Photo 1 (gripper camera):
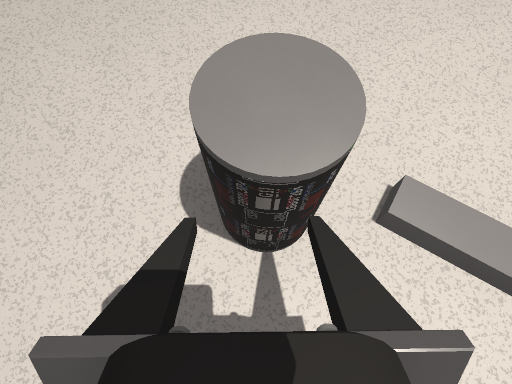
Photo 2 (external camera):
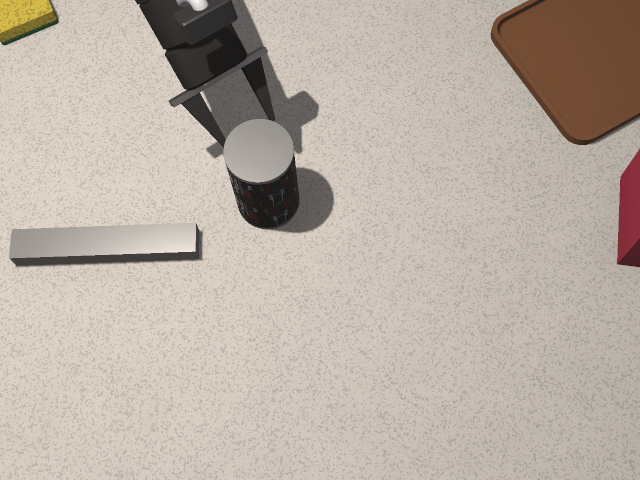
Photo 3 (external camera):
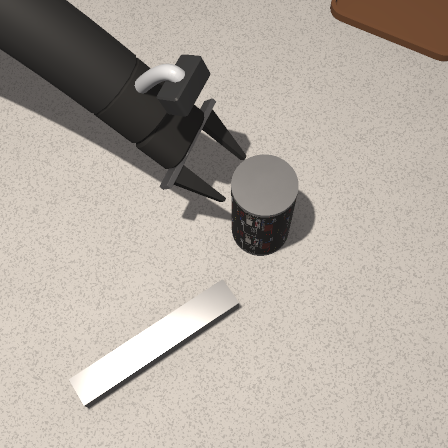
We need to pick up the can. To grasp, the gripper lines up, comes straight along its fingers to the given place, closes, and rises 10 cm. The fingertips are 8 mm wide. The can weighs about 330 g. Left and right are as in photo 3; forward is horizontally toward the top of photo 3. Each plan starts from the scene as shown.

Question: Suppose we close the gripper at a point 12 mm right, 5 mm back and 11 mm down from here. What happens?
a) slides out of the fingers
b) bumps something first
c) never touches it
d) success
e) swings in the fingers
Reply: b

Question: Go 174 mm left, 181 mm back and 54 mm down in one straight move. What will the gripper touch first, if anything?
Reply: Nothing

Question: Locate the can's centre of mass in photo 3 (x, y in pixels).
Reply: (262, 208)
